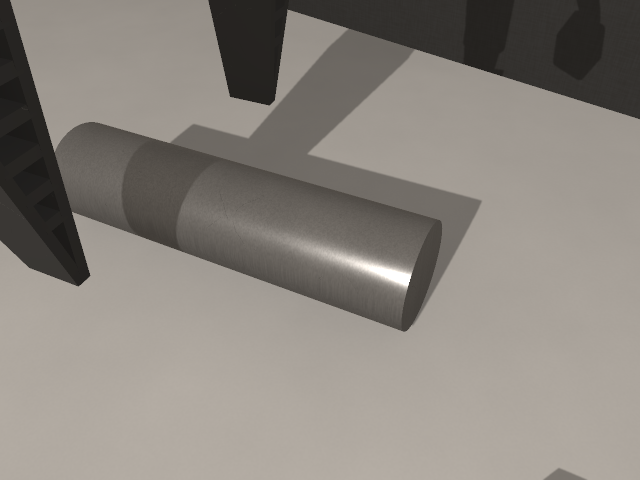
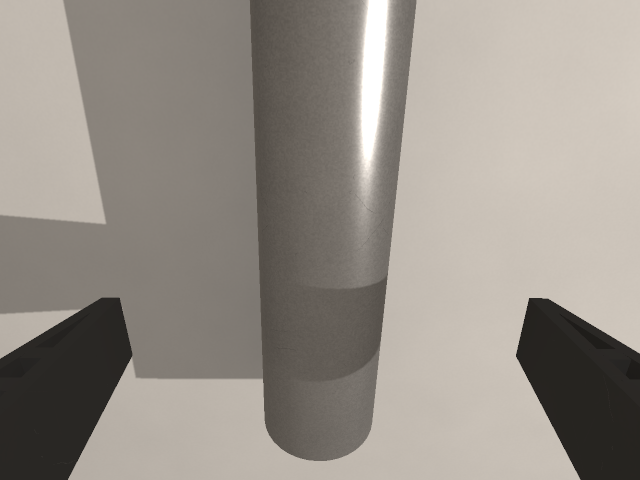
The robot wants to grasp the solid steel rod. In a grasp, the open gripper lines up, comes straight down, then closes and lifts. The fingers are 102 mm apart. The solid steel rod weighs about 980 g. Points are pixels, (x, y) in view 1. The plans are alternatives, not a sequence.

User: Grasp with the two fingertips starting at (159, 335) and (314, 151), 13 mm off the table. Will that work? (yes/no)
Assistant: yes

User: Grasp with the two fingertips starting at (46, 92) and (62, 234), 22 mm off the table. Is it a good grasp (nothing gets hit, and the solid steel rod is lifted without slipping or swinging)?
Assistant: No

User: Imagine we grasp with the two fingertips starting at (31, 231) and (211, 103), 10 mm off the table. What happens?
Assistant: It swings in the fingers, since they grip too far from its center of mass.

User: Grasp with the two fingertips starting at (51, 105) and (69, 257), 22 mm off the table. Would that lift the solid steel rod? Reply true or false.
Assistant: false

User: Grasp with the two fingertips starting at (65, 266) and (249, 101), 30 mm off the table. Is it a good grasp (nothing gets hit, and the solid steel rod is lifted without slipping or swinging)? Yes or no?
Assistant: No

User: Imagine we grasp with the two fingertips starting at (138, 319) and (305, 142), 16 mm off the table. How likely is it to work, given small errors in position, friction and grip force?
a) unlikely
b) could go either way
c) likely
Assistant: b
